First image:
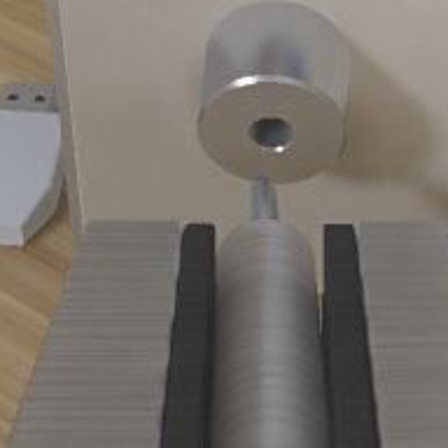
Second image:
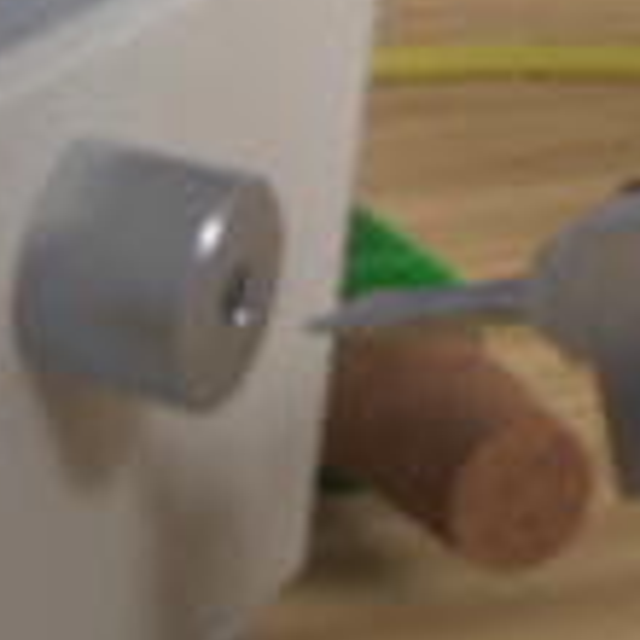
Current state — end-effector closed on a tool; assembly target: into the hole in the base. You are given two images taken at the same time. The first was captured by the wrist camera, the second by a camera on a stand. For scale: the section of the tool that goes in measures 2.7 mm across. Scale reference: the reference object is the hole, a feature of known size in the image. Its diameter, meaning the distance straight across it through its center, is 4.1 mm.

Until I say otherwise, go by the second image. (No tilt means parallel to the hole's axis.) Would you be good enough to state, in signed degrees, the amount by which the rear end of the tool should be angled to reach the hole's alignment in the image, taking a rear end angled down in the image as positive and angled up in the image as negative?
+20°

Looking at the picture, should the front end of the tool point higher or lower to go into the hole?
higher
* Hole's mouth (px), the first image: (271, 134)
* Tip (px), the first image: (262, 174)
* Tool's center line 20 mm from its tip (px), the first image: (265, 289)
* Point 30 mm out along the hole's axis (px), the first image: (252, 411)
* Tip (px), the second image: (303, 327)
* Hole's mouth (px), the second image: (236, 297)
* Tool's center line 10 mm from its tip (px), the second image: (466, 307)
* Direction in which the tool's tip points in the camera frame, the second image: [-0.90, 0.15, 0.40]
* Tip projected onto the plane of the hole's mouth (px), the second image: (230, 308)
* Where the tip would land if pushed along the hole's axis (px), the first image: (264, 137)

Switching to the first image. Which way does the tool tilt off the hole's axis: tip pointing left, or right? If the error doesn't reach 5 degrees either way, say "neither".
neither

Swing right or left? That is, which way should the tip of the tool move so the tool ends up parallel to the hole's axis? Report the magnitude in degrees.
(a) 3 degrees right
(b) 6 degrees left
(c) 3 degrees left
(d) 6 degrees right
a
